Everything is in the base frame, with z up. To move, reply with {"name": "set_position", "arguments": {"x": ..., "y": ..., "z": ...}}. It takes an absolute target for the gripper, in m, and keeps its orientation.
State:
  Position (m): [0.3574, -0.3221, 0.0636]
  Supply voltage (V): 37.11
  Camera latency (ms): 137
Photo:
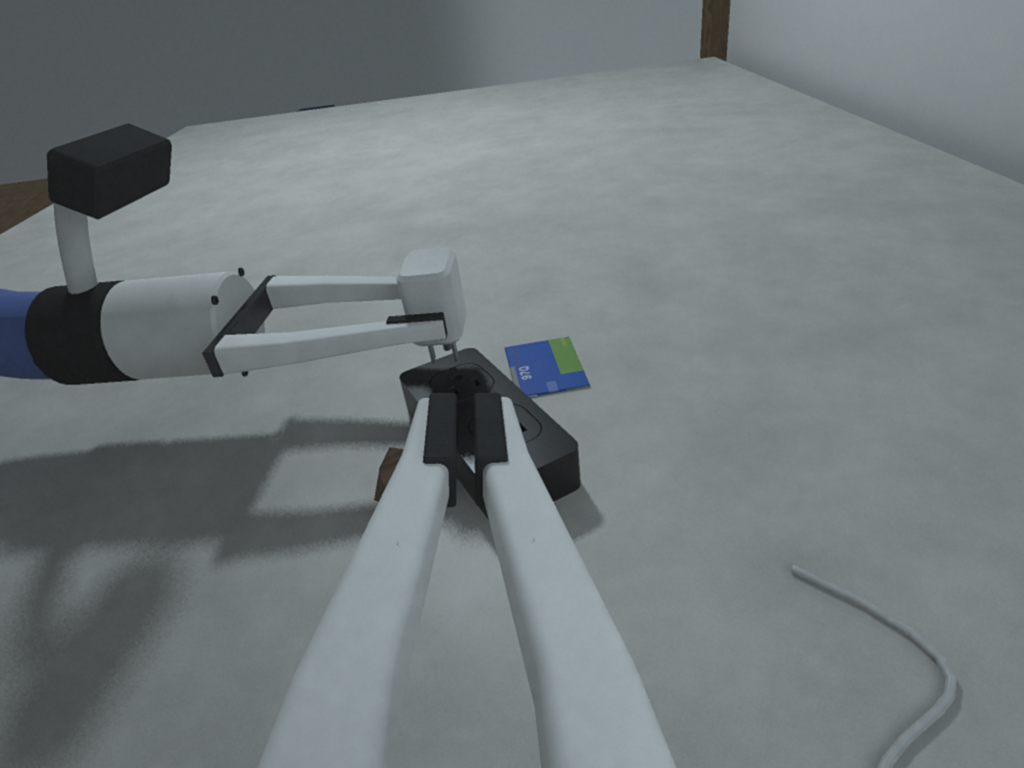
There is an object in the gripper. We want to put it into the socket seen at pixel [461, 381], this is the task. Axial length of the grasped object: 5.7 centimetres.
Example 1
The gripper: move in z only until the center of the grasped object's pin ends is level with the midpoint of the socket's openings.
{"name": "set_position", "arguments": {"x": 0.3574, "y": -0.3221, "z": 0.0549}}
